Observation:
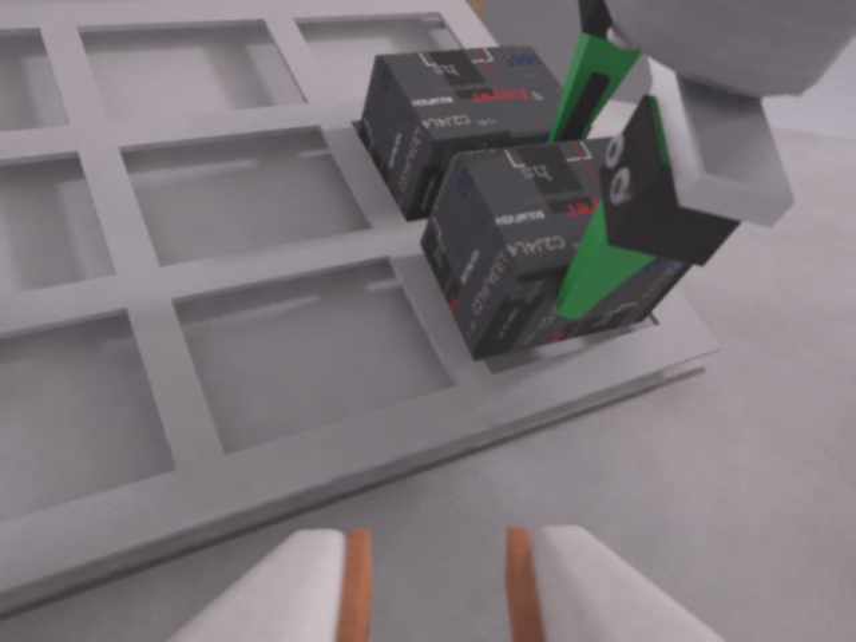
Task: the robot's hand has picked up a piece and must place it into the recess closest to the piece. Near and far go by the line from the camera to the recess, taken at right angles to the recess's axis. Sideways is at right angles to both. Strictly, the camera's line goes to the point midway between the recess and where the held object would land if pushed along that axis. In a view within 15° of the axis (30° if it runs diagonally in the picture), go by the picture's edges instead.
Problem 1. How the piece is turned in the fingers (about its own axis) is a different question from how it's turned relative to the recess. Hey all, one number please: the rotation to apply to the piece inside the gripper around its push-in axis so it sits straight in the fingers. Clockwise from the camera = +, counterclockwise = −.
26°
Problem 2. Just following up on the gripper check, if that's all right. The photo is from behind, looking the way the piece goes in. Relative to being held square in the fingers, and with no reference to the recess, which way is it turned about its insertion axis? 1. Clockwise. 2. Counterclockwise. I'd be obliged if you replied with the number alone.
2
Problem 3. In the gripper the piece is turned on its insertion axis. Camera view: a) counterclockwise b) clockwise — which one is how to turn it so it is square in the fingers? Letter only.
b
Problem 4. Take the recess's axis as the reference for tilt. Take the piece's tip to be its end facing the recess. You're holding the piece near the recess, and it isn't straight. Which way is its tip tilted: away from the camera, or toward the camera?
away
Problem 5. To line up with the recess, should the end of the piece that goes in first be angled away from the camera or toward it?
toward
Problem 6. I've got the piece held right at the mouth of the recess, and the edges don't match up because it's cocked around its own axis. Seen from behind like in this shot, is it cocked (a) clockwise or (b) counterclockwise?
a
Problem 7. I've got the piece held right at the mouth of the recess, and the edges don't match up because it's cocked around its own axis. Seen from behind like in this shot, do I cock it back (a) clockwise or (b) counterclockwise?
b
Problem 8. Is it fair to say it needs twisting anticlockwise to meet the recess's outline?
Yes
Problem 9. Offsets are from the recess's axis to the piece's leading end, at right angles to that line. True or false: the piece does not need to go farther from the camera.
False
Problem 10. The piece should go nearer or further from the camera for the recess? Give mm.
Further, 3.8 mm.
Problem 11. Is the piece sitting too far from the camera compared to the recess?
No
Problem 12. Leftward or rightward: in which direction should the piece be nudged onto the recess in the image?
Rightward
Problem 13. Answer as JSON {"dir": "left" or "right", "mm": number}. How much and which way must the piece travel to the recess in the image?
{"dir": "right", "mm": 2.8}
